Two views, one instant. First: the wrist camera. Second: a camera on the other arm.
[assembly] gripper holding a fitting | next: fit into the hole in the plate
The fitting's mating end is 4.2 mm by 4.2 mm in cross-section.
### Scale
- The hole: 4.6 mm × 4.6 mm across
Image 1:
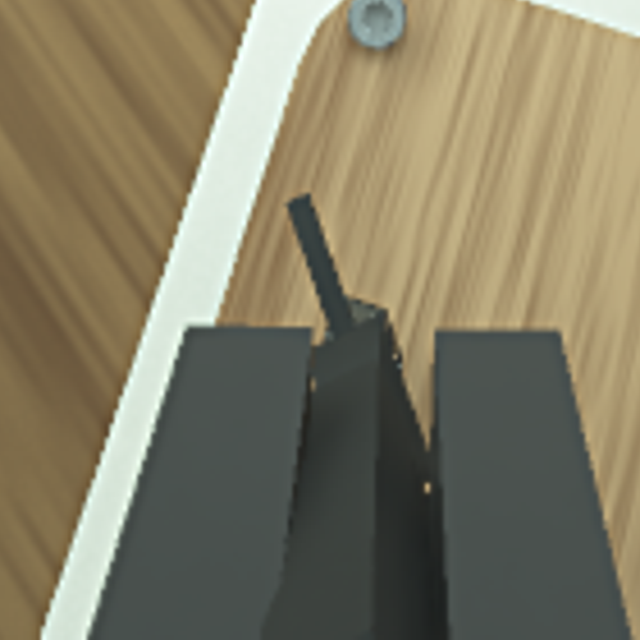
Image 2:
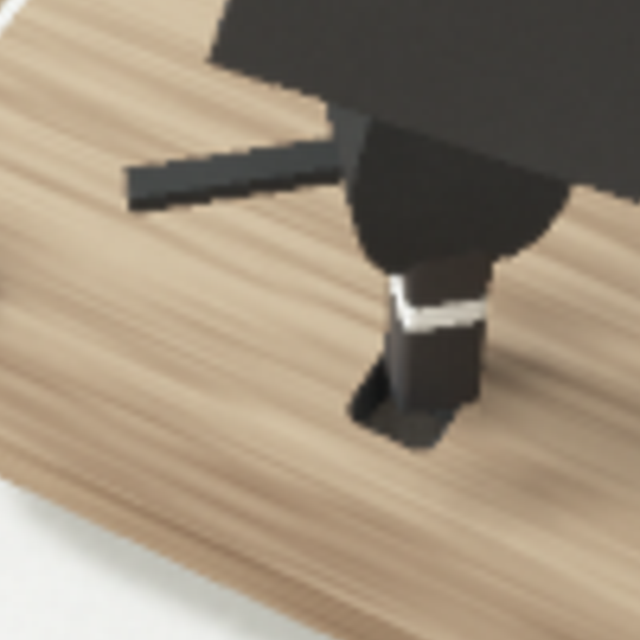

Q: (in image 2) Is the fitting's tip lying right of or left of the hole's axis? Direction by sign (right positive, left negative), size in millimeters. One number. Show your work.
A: Leading end at (431, 377), hole at (407, 400)
Gap along the axis ≈ 0.2 mm
Pushed straight in, it lands at (430, 379)
Its miss has a component of 21.3 px right
Scale that way ≈ 20.07 px/mm
Offset = 21.3 / 20.07 = 1.1 mm
Answer: 1.1

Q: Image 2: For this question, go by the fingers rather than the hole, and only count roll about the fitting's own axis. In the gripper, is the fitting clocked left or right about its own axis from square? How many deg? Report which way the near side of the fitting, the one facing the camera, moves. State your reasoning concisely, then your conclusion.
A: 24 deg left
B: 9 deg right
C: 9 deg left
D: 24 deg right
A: Across its leading end, its midline runs from (390, 384) to (471, 371)
Square in the fingers, that would run from (390, 370) to (471, 385)
So it's rolled about 24° right
Answer: D

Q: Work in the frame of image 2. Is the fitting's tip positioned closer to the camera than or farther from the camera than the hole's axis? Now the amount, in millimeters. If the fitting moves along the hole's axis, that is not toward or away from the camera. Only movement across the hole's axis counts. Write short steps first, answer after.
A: Leading end at (431, 377), hole at (407, 400)
Gap along the axis ≈ 0.2 mm
Pushed straight in, it lands at (430, 379)
Its miss has a component of 22.7 px farther from the camera
Scale that way ≈ 16.59 px/mm
Offset = 22.7 / 16.59 = 1.4 mm
Answer: 1.4 mm farther

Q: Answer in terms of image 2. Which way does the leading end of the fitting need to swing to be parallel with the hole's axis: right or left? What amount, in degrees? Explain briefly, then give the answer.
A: Leading end at (431, 377)
10 mm back along its center line: (440, 261)
If it were straight, that would be at (440, 261)
The difference has a component of 0.0 px left
At about 21.02 px/mm, that's 0.0 / 21.02 = 0.0 mm
Its back end leans asin(0.0 / 10) = 0° that way
Answer: 0 deg

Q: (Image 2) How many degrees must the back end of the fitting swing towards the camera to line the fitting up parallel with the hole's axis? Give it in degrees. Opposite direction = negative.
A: 0
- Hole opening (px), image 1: (355, 333)
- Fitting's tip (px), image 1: (372, 345)
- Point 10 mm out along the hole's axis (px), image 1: (352, 361)
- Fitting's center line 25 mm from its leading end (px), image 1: (369, 430)
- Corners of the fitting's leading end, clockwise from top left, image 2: (381, 350), (462, 338), (480, 405), (399, 418)
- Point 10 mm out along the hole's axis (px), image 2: (416, 285)
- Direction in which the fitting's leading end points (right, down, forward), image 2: [0.05, 0.55, 0.83]
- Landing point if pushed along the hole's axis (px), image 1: (372, 344)
